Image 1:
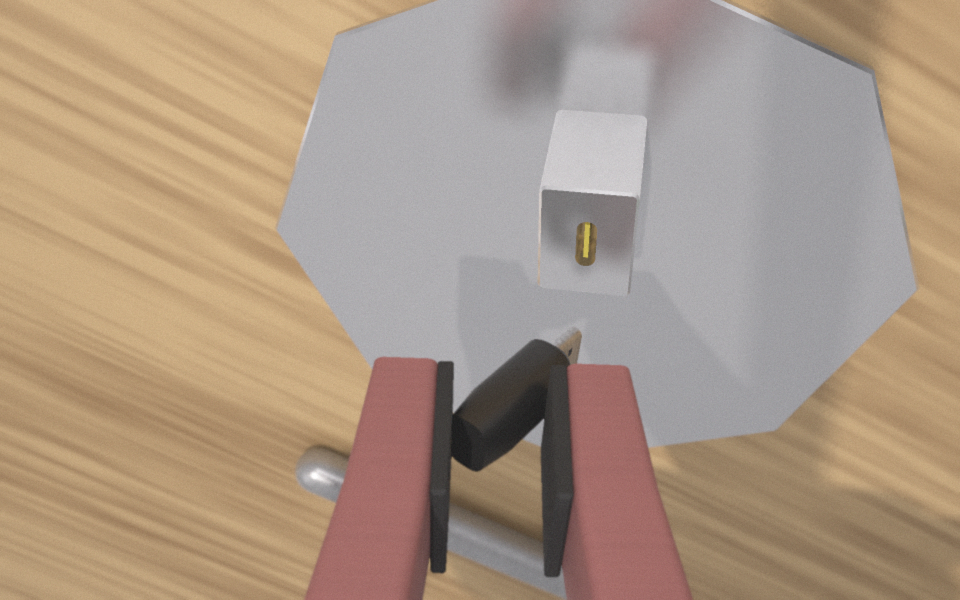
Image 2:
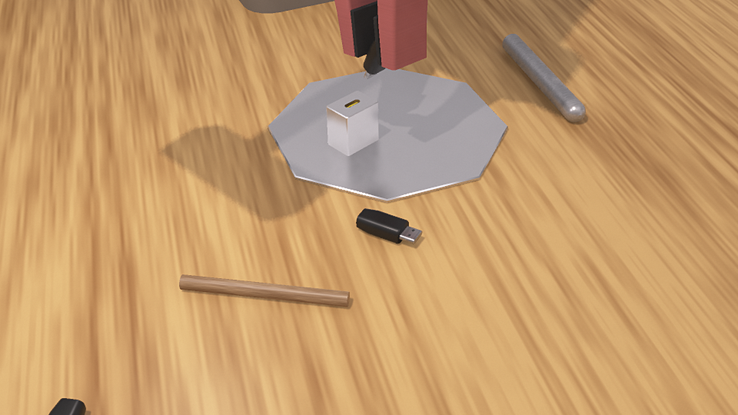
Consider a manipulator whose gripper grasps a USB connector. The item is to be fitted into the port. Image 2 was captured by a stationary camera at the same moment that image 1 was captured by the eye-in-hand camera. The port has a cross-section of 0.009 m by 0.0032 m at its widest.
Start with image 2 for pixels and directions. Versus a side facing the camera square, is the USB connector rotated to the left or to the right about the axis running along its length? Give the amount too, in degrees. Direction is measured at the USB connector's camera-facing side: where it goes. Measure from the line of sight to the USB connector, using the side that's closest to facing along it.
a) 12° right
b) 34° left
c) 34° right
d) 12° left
b
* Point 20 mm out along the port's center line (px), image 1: (572, 333)
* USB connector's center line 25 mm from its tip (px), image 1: (476, 434)
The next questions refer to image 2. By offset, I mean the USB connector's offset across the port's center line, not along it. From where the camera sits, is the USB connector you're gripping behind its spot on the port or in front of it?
Behind
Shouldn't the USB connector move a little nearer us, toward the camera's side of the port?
Yes
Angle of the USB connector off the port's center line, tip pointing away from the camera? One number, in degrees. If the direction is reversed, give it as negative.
25
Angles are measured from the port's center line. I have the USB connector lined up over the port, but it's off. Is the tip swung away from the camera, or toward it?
Away from the camera.
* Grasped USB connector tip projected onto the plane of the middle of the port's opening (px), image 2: (371, 94)
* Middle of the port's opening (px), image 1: (586, 244)
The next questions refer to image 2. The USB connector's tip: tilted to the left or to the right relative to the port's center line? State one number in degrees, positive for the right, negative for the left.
-13
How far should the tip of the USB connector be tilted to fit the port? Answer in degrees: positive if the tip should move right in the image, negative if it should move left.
+13°
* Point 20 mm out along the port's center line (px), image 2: (351, 66)
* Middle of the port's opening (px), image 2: (352, 103)
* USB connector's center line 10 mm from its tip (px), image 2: (375, 62)
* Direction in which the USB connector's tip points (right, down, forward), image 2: [-0.23, 0.44, 0.87]
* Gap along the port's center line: 10.8 mm
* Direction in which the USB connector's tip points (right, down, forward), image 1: [0.61, -0.46, 0.65]
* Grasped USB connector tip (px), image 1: (573, 346)
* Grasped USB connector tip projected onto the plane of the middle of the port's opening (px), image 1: (580, 300)
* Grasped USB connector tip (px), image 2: (371, 74)
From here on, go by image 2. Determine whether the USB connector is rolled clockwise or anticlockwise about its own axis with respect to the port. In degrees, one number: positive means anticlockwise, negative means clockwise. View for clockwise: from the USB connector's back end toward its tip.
-4
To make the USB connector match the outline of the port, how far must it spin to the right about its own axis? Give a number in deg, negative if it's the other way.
4
